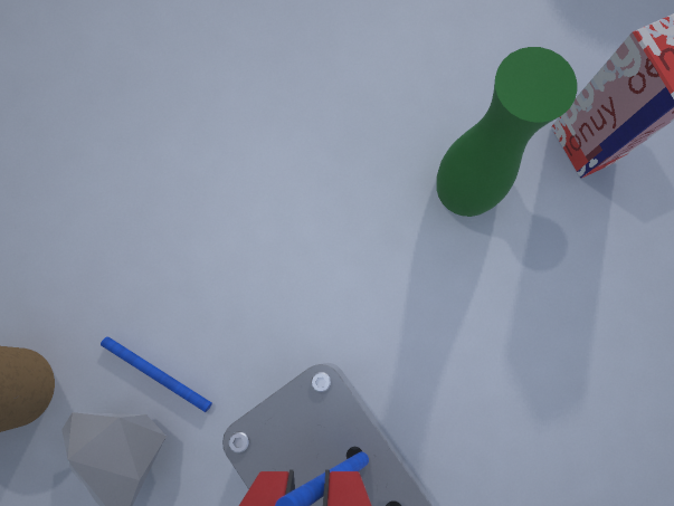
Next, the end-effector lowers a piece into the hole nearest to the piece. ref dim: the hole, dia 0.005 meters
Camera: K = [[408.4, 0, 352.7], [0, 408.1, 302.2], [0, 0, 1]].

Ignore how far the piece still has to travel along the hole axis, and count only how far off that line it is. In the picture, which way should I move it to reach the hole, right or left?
left

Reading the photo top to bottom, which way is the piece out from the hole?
Toward the bottom

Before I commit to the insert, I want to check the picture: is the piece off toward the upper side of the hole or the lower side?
It's off toward the lower side in the picture.

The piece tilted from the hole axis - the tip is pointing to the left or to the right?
Right

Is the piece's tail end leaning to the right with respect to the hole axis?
No

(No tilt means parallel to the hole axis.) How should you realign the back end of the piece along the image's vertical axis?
Tilt it down
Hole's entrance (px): (354, 455)
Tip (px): (362, 459)
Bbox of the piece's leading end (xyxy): [355, 452, 368, 466]
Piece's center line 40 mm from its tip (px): (300, 499)
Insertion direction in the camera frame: [0.00, 0.13, 0.99]
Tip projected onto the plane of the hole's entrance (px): (361, 458)
